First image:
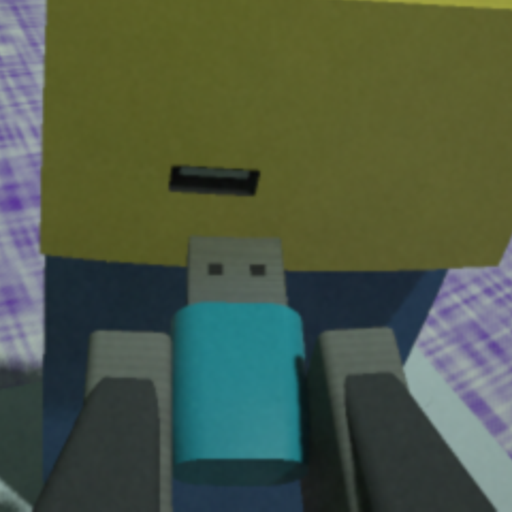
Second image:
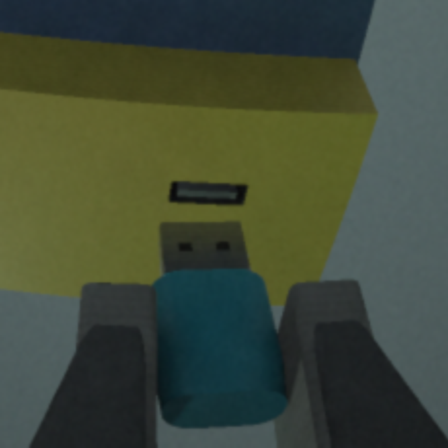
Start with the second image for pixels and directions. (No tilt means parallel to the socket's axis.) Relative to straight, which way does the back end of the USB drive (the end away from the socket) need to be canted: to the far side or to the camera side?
Far side

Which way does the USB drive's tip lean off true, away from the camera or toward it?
Away

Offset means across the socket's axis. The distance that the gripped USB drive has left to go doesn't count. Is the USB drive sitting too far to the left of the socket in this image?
Yes

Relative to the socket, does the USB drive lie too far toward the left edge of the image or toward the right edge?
It lies too far toward the left edge.

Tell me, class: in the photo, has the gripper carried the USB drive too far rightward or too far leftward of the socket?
It has carried it too far leftward.

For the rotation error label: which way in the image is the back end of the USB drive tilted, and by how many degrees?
Right, 2.7°

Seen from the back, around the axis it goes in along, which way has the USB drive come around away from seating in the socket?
Counterclockwise

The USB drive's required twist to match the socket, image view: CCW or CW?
CW

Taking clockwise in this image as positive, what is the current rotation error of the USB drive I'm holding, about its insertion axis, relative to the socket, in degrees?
-3.5°

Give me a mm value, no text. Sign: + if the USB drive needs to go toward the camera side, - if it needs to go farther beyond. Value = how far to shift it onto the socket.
-3

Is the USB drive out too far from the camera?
No
